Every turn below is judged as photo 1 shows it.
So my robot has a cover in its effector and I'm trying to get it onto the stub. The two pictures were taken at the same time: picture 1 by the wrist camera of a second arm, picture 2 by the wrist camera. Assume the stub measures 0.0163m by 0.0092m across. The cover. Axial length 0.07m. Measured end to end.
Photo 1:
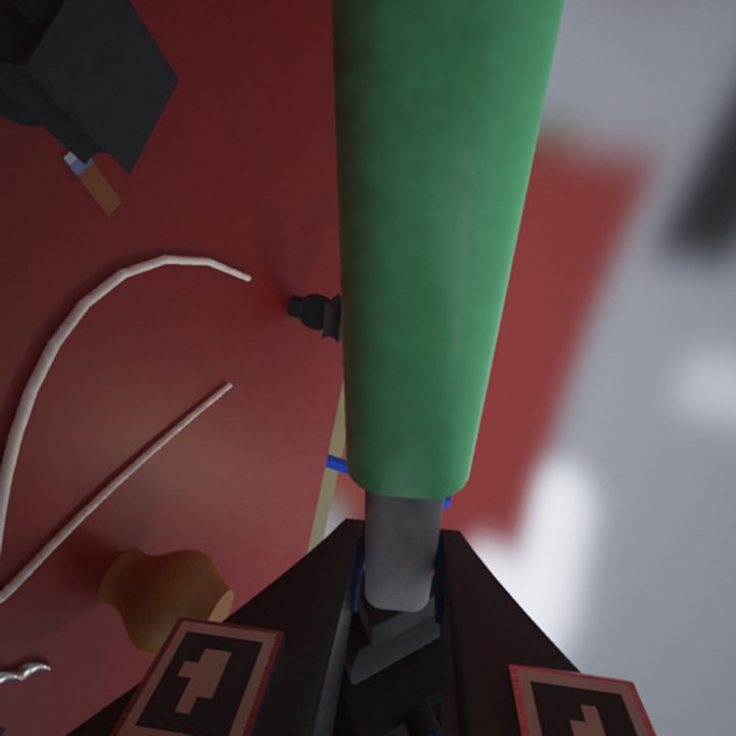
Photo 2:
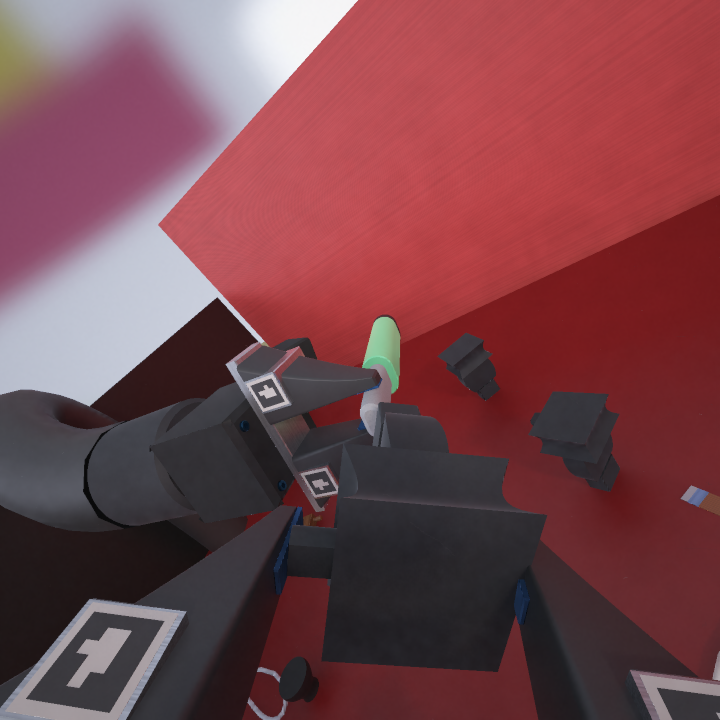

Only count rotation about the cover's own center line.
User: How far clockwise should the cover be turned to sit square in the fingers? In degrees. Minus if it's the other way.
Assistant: 6
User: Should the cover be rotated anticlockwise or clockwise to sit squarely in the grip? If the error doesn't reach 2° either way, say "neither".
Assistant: Clockwise
